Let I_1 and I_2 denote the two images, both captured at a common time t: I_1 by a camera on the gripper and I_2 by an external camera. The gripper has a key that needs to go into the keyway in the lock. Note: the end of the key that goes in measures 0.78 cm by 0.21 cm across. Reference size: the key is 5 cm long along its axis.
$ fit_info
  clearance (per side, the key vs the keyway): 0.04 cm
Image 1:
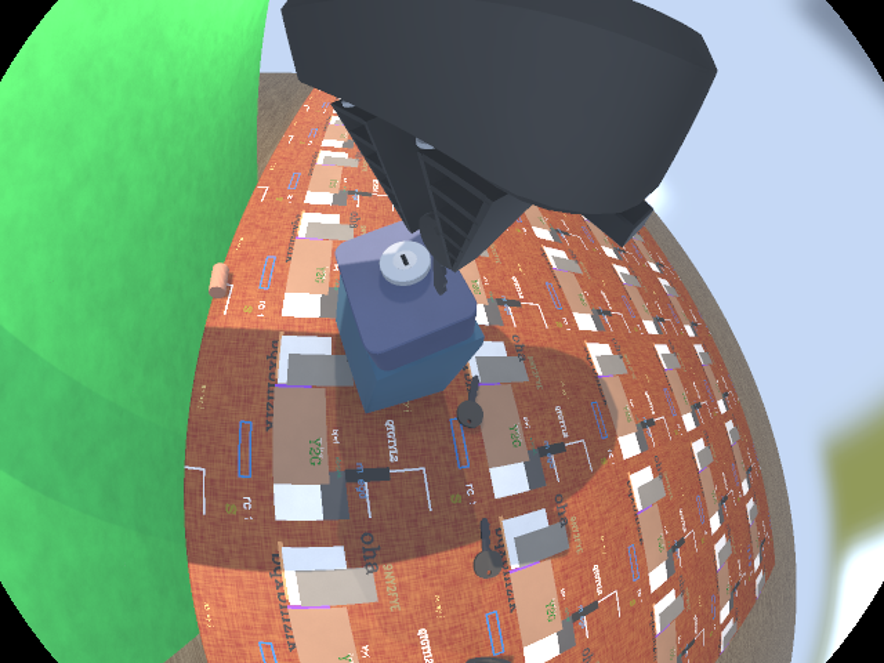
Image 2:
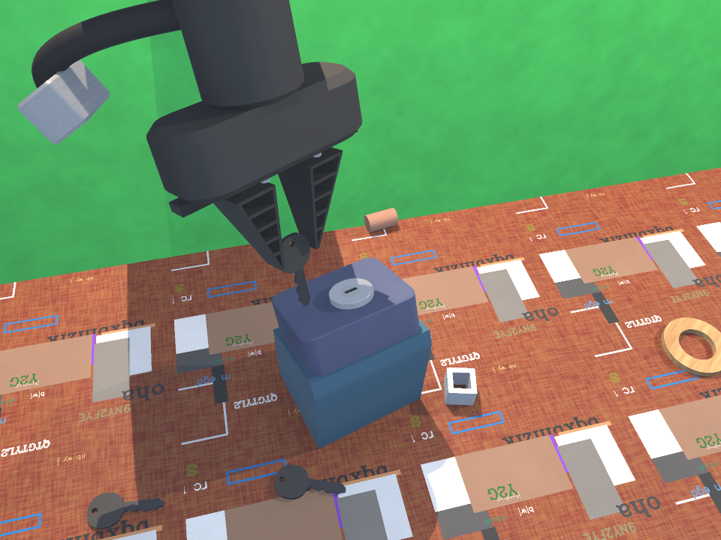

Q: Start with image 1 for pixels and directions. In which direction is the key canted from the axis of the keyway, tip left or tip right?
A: left
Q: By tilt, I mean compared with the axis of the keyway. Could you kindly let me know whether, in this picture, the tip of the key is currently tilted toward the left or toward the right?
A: The tip is tilted toward the left.
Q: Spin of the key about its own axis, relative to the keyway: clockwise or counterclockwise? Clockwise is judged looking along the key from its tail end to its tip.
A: counterclockwise
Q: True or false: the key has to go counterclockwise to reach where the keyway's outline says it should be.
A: False.
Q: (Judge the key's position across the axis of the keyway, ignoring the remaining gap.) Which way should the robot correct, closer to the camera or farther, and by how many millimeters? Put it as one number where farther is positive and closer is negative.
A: +31 mm
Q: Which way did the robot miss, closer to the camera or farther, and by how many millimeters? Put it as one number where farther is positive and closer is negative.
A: -31 mm
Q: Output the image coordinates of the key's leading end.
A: (440, 293)
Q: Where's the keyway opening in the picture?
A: (404, 259)
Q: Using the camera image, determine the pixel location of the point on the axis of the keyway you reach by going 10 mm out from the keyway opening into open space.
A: (402, 248)
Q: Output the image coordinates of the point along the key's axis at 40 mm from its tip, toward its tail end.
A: (440, 237)
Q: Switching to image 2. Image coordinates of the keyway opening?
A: (350, 290)
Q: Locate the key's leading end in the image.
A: (305, 305)
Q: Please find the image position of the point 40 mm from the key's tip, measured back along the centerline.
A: (292, 250)
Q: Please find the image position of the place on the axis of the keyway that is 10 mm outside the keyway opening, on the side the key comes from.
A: (348, 277)
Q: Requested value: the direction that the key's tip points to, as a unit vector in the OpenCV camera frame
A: [0.14, 0.83, 0.54]
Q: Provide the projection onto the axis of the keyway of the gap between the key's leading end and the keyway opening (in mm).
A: 8 mm
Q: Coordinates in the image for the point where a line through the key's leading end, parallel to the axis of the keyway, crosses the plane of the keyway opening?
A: (308, 316)
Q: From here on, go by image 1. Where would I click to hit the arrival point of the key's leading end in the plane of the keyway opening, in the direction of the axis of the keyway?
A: (441, 301)
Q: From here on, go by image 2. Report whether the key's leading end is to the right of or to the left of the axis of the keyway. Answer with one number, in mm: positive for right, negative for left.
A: -30
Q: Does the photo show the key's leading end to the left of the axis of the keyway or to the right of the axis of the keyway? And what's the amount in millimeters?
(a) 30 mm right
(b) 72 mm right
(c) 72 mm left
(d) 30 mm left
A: d
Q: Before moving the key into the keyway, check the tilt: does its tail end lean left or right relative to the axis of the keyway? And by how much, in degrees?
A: right, 0.5°
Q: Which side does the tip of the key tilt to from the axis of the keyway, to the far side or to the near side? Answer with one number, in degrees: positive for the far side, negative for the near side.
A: +1.7
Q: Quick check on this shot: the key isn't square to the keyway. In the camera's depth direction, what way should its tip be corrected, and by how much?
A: Toward the camera, 1.7°
